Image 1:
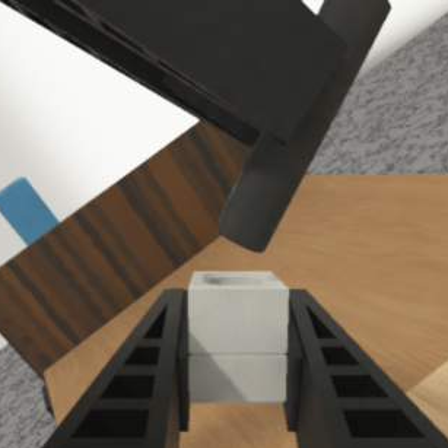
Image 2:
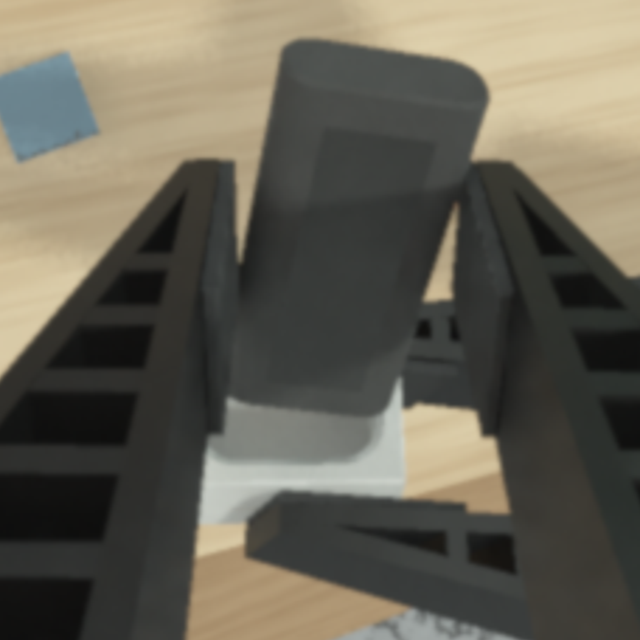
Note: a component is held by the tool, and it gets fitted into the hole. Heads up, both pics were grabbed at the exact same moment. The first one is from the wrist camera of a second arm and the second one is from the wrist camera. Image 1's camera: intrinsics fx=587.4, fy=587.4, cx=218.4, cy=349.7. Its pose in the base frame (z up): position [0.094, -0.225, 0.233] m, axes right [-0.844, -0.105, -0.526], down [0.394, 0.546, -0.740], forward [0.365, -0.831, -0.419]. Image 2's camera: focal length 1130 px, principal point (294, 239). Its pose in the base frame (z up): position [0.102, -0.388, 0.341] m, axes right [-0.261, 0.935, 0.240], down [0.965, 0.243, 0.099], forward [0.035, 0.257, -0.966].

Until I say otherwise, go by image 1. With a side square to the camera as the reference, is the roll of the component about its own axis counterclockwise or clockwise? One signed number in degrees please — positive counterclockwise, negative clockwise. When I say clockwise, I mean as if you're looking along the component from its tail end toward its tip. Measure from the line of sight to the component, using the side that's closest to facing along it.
4
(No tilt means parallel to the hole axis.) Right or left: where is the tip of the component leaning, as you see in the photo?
left
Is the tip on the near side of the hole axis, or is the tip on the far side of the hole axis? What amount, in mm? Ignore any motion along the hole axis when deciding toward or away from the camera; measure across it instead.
2 mm to the near side
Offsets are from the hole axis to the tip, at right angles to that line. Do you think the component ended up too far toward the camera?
Yes
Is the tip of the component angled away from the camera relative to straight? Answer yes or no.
yes
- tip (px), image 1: (240, 233)
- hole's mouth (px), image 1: (235, 278)
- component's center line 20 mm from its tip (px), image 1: (285, 144)
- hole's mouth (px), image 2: (288, 415)
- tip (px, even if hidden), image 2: (304, 384)
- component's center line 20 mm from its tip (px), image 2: (334, 269)
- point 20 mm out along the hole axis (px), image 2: (287, 364)
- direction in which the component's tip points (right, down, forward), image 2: [-0.18, 0.79, 0.59]
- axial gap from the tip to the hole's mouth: 10 mm
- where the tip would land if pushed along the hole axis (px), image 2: (304, 408)
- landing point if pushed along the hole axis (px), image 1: (240, 279)
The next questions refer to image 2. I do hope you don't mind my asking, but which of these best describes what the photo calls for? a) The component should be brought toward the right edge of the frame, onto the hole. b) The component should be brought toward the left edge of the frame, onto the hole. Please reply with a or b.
b
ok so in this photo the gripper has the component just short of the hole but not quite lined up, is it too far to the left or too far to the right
too far to the right
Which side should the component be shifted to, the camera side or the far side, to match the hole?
The camera side, 1 mm.
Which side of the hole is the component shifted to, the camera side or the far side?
The far side, 1 mm.
